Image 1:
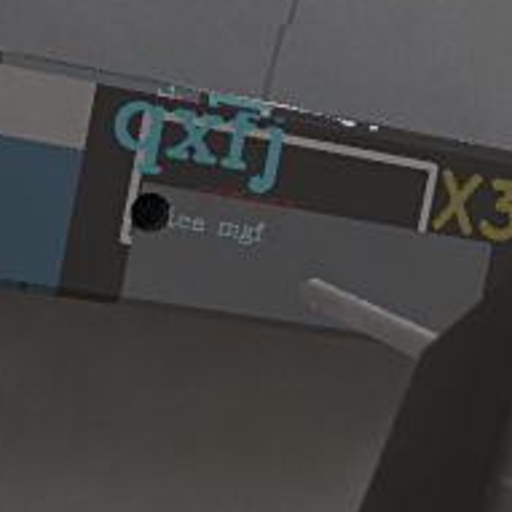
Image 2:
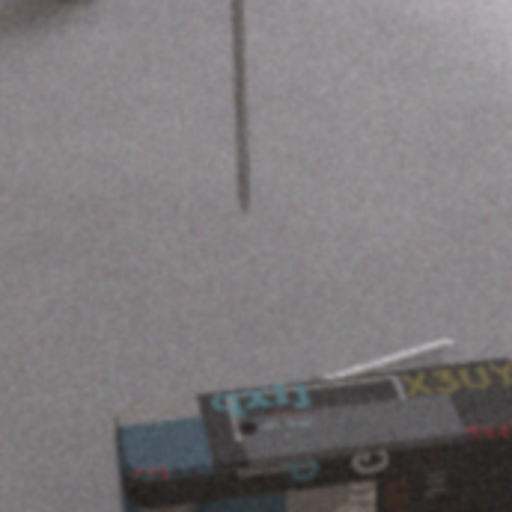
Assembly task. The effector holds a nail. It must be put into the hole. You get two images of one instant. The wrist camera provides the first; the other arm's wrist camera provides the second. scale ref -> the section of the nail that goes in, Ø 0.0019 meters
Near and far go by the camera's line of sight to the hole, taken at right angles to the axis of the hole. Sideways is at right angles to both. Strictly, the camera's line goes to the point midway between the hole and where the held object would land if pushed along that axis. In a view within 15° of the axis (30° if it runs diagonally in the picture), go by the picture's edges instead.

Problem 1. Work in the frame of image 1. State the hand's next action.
It's lined up and straight, so push it straight in.
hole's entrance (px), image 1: [150, 212]
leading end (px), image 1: [300, 285]
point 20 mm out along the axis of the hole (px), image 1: [214, 242]
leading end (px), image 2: [244, 214]
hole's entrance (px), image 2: [248, 428]
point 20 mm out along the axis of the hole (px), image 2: [244, 327]
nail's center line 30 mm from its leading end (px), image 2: [238, 28]
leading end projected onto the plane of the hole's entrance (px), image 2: [251, 429]
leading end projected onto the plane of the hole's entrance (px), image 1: [155, 217]
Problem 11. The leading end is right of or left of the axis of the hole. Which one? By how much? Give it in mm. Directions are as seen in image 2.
right, 1 mm
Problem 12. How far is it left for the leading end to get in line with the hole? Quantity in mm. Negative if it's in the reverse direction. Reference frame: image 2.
1
